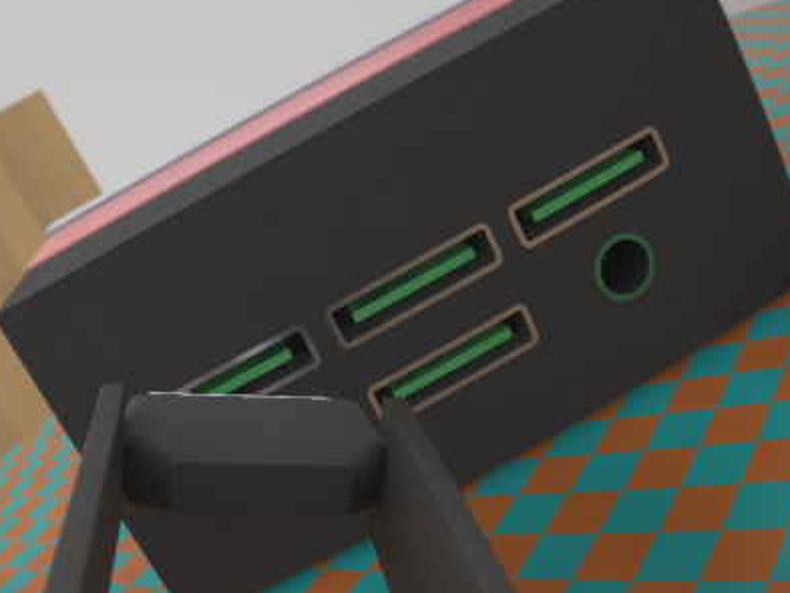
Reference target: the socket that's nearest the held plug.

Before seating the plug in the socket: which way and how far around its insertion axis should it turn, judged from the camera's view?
counterclockwise 32°
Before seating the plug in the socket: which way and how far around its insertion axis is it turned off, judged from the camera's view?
clockwise 32°
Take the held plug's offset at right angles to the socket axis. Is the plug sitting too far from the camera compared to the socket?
Yes
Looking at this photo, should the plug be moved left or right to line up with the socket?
It should be moved left.
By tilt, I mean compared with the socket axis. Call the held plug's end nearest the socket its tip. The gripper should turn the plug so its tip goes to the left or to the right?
So the tip goes to the right.
